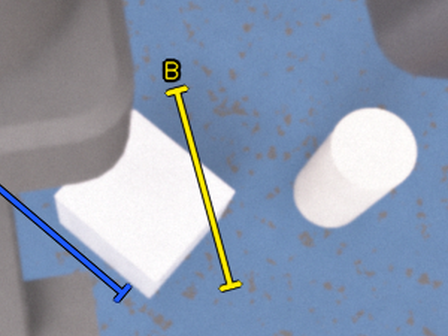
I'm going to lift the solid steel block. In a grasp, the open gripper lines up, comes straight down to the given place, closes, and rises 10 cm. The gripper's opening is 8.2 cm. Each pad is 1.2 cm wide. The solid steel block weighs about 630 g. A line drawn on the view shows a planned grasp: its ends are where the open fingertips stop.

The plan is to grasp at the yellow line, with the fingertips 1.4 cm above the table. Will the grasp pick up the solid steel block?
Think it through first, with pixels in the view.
Open fingertips: (176, 90) and (230, 286)
Way in: clear.
The fingers overlap it by 2.5 cm from their tips.
They meet a corner or a slope.
That's too steep for friction to hold.
Answer: No
